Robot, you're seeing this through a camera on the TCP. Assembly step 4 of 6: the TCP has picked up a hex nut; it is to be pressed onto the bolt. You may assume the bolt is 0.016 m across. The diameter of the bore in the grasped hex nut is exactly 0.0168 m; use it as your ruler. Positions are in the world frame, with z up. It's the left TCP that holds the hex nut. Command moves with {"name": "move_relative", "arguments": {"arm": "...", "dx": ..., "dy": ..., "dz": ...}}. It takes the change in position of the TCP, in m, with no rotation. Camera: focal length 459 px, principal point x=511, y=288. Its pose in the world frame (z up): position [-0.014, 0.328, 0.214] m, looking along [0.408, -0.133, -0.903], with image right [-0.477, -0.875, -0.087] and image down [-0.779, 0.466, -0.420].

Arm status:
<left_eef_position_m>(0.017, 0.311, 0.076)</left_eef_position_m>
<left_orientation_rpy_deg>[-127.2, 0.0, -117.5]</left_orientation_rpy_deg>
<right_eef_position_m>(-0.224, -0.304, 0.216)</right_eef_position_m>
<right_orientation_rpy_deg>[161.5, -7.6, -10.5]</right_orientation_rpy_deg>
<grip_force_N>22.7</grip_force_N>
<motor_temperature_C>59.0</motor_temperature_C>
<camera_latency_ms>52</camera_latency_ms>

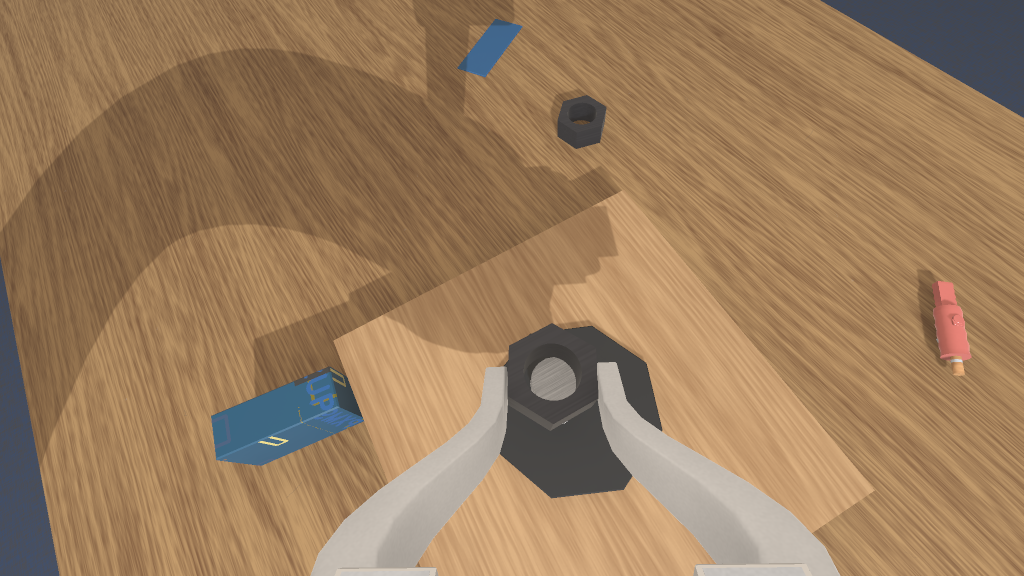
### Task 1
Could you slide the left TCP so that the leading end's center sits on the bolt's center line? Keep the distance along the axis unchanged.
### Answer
{"name": "move_relative", "arguments": {"arm": "left", "dx": 0.000, "dy": -0.002, "dz": 0.000}}

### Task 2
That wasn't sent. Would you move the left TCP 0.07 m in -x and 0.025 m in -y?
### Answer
{"name": "move_relative", "arguments": {"arm": "left", "dx": -0.070, "dy": -0.025, "dz": 0.000}}
